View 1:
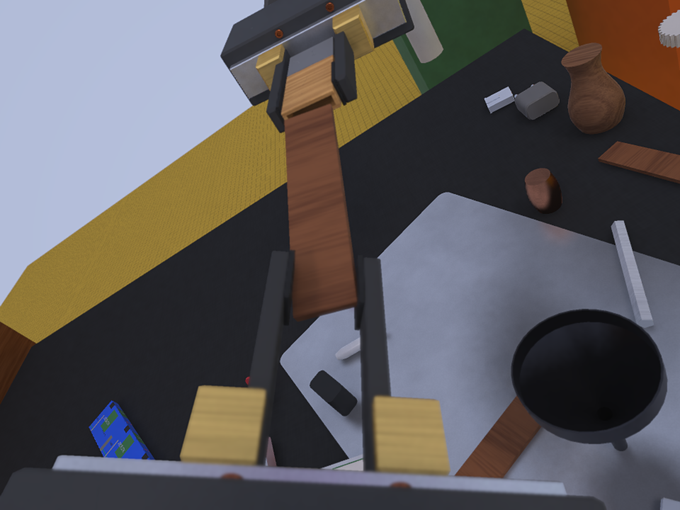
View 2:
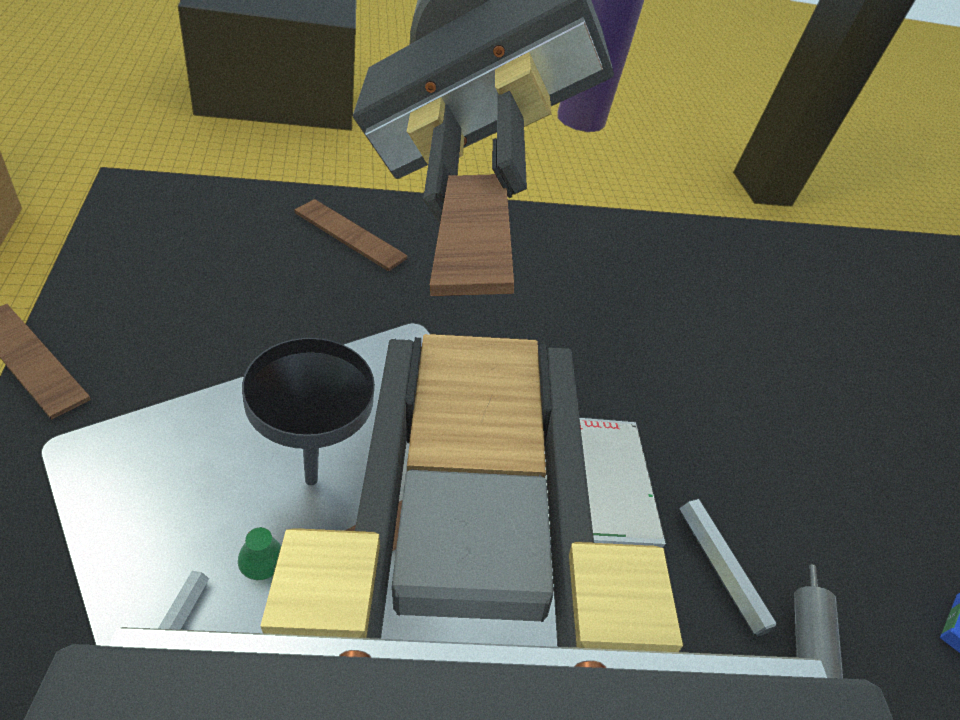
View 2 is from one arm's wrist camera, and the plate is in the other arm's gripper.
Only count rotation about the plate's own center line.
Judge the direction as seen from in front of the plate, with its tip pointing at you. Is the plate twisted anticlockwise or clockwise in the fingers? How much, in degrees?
24° clockwise
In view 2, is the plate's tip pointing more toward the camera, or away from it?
toward
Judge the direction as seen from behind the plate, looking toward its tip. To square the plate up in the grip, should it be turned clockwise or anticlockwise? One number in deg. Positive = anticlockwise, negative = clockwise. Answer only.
-24
